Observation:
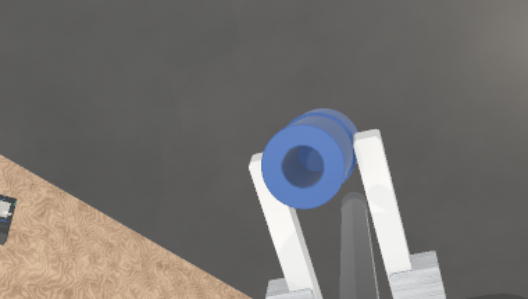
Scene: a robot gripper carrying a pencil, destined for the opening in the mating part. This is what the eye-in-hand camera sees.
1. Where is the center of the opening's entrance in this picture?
(302, 166)
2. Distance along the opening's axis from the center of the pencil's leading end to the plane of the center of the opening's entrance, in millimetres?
Can't tell exactly from nearly end-on: about 0 to 19 mm. A side view would help.
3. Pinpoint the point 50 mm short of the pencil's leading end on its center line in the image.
(357, 250)
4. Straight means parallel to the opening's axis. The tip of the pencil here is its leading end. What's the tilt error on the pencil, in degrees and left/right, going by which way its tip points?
5° left
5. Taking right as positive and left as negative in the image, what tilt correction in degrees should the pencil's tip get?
5°
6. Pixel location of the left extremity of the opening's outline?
(281, 166)
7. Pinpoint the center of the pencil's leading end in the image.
(354, 203)
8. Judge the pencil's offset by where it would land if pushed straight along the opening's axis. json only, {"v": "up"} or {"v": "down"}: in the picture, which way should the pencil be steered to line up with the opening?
{"v": "up"}
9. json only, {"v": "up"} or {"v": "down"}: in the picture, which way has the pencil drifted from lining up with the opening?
{"v": "down"}
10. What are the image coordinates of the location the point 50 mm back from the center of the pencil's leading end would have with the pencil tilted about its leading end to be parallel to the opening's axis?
(338, 249)
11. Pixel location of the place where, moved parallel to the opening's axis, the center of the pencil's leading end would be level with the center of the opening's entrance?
(355, 199)
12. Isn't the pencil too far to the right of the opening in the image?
Yes
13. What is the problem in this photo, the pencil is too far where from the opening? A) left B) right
B
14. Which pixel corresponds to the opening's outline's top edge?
(302, 145)
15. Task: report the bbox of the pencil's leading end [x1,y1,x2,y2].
[344, 194, 363, 213]
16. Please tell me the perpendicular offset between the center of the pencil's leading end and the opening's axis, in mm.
21.1 mm
